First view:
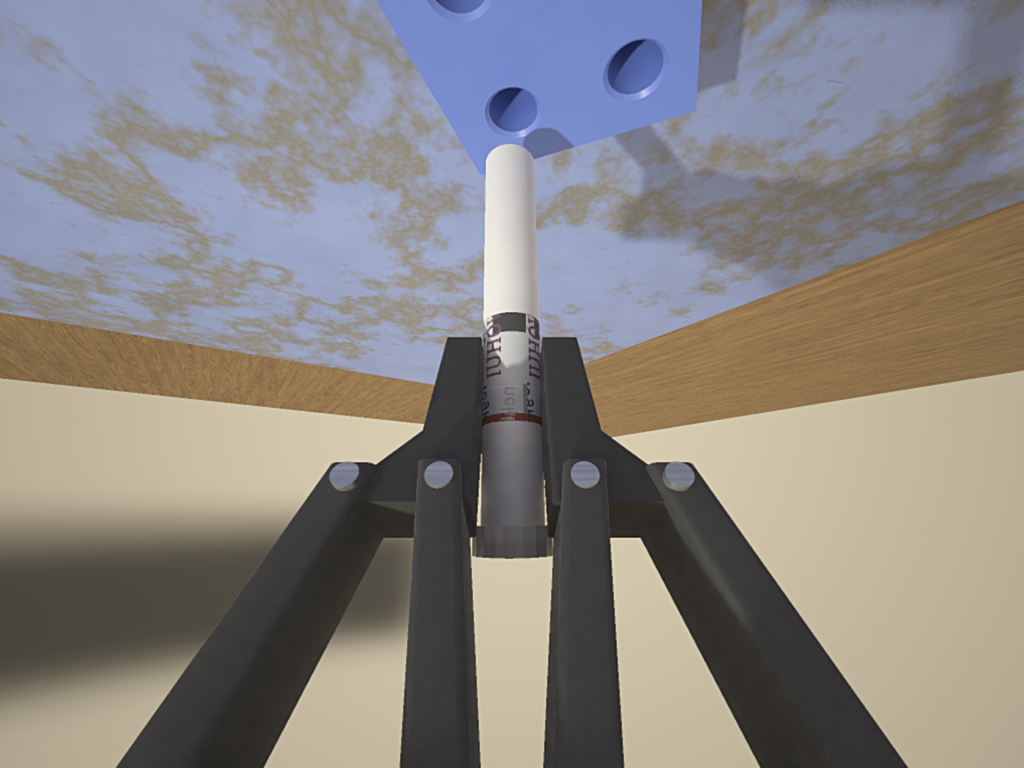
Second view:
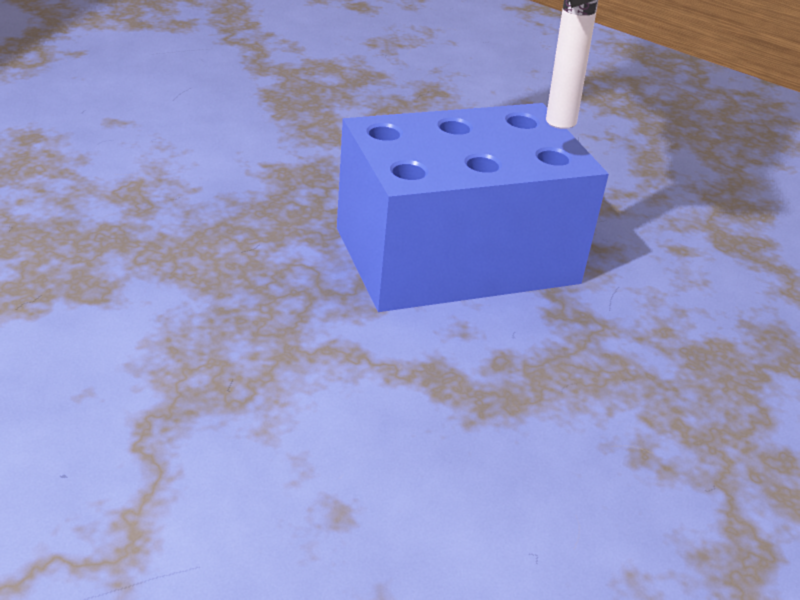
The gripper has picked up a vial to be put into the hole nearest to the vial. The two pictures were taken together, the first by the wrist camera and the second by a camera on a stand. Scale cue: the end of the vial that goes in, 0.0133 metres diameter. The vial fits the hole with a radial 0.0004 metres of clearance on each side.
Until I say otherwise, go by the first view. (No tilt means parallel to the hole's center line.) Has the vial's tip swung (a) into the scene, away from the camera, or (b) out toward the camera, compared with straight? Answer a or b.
a
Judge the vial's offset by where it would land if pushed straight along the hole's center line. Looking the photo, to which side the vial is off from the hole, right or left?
Left
